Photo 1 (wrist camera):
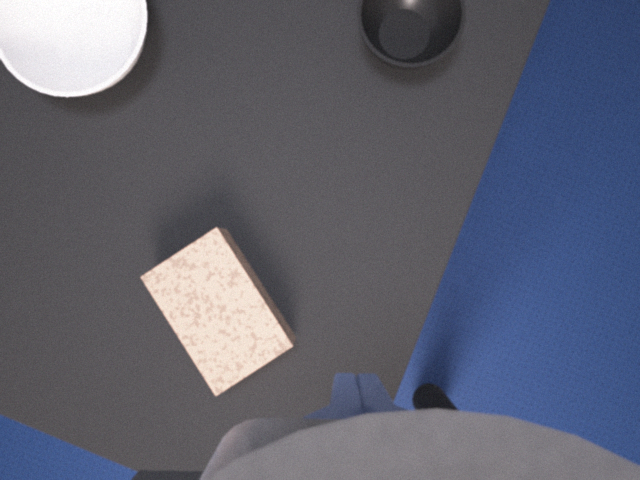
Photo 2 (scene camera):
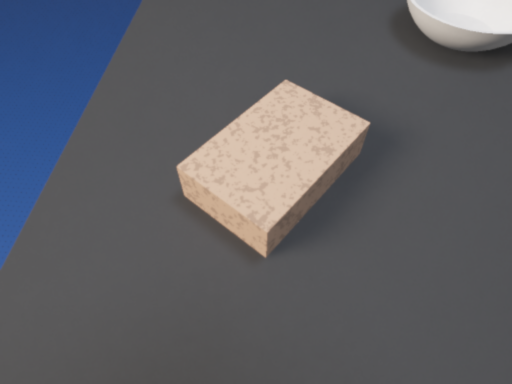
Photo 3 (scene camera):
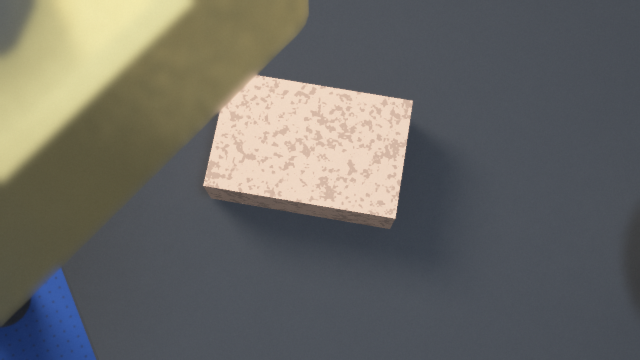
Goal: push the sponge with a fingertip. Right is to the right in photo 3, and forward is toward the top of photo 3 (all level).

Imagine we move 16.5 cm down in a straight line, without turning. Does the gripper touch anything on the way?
No.
